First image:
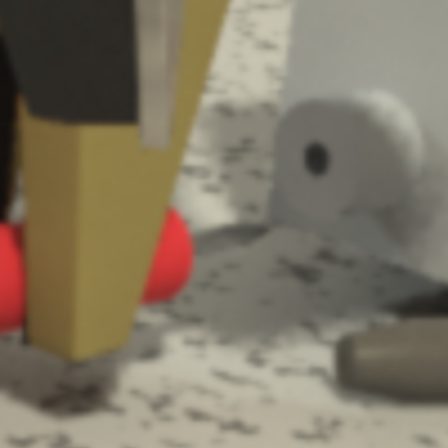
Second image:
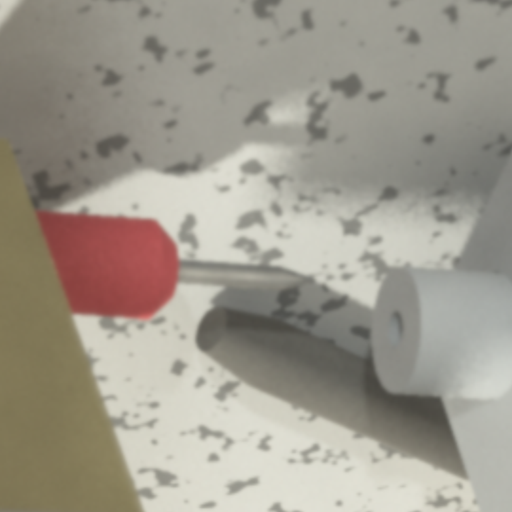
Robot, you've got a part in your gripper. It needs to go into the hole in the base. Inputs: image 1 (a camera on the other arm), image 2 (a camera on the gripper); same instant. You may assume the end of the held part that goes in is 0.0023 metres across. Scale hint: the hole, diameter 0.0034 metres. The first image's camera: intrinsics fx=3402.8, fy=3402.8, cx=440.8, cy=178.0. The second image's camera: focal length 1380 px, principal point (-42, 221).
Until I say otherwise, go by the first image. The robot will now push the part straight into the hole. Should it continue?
No. Move the part 5.8 mm toward the top of the picture and 1.9 mm nearer to the camera. Then slide it straight in.
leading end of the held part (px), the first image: (269, 228)
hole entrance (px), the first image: (316, 159)
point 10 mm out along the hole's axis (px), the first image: (246, 170)
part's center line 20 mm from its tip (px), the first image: (122, 256)
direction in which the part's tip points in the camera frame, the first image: [0.63, -0.11, 0.77]
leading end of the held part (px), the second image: (314, 280)
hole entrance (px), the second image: (395, 329)
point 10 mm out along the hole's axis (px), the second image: (288, 322)
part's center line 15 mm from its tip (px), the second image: (158, 269)
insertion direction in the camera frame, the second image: [1.00, 0.07, 0.07]
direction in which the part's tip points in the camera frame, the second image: [1.00, 0.07, 0.07]
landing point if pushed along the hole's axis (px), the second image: (378, 285)
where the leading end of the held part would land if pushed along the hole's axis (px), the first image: (312, 220)
